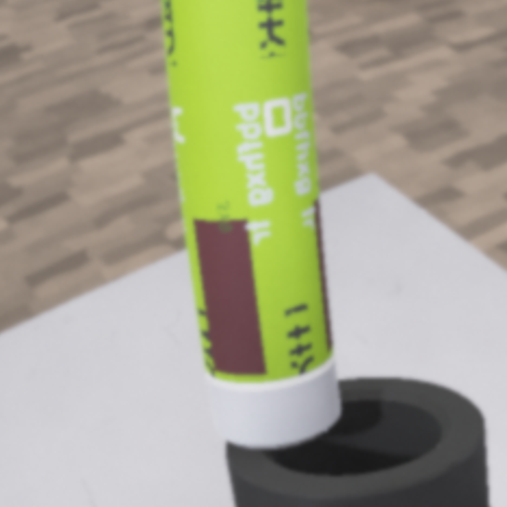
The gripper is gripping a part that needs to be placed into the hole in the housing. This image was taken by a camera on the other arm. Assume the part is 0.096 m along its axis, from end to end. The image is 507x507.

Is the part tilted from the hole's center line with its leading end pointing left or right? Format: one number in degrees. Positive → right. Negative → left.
0.0
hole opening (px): [354, 428]
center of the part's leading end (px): [278, 422]
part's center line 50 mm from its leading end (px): [237, 46]
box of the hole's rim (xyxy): [268, 392, 441, 471]
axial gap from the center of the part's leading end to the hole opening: 1 mm
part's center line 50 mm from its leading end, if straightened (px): [237, 46]
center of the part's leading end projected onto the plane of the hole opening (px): [279, 429]
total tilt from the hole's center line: 0.0°
